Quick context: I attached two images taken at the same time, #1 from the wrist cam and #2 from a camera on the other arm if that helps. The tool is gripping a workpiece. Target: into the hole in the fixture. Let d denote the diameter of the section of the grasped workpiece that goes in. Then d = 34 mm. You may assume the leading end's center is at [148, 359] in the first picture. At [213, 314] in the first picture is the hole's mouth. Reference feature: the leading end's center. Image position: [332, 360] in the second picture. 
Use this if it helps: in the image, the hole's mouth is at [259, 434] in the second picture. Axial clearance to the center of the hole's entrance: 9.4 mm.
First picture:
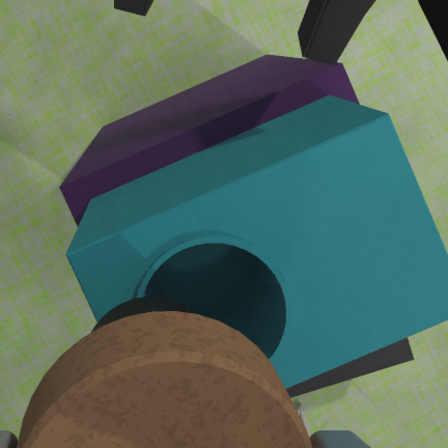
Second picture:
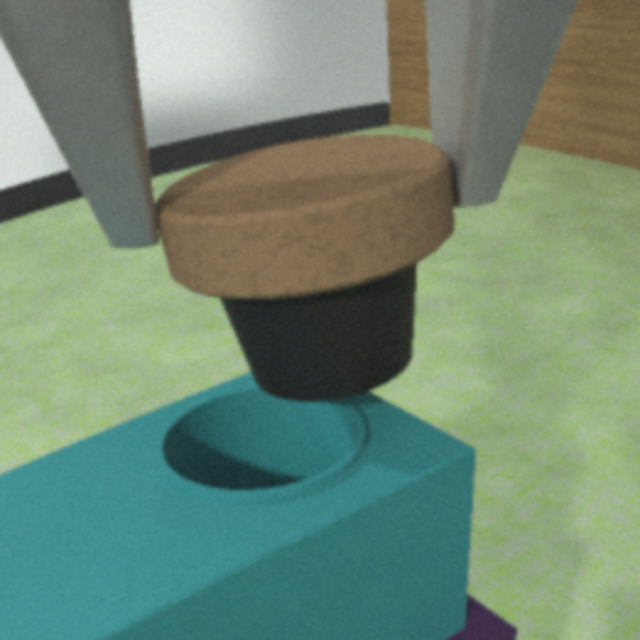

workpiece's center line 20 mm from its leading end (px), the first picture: [157, 430]
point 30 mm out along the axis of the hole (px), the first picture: [230, 405]
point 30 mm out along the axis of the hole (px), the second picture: [241, 272]
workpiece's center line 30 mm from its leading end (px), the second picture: [303, 199]
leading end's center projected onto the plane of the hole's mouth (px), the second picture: [335, 406]
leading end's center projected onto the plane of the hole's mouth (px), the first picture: [149, 335]
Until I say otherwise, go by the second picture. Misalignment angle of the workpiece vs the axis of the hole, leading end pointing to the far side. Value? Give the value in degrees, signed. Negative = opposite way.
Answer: +1
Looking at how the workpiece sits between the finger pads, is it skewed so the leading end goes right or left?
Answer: right
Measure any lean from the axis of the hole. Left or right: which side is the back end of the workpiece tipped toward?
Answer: Left
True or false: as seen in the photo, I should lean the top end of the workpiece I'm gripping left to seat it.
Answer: False
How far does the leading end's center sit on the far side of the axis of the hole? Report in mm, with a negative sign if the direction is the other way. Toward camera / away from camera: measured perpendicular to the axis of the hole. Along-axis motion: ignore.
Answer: +7.5
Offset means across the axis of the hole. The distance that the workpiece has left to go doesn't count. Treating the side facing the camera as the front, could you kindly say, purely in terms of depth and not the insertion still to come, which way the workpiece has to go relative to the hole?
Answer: Toward the front
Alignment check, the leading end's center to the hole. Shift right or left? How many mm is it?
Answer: left, 14.0 mm
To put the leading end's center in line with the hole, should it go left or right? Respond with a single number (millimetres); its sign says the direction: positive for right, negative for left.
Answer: -14.0
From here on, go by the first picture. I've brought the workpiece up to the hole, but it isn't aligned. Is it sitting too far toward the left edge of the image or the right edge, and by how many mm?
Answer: The left edge, 15.4 mm
